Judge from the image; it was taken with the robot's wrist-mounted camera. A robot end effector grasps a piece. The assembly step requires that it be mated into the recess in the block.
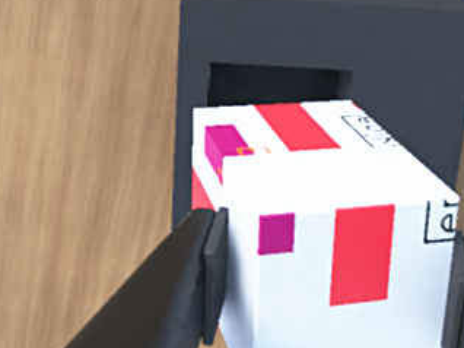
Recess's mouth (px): x=276, y=132
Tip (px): x=270, y=179
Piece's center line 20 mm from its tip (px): x=300, y=222
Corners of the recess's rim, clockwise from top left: x=209, y=62, x=353, y=70, x=339, y=198, x=202, y=191
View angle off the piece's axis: 28 degrees
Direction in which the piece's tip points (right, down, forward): [-0.27, -0.29, 0.92]
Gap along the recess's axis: 31.7 mm
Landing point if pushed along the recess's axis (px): x=266, y=118
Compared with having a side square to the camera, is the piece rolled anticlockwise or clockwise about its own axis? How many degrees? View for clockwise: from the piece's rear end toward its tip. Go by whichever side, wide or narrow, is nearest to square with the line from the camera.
Clockwise, 34 degrees
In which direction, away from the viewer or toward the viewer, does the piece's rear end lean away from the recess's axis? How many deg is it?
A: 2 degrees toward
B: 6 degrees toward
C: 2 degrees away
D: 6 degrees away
A
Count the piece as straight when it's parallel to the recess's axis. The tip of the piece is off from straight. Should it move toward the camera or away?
toward
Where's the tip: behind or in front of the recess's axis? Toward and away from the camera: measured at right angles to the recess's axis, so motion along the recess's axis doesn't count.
In front
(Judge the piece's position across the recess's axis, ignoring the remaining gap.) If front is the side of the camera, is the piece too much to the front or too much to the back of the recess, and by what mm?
Too much to the front, 3.7 mm.
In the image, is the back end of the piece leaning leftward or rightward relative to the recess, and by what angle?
Rightward, 14°
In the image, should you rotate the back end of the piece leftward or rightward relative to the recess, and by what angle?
Leftward, 14°
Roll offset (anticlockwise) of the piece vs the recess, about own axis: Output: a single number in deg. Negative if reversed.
1
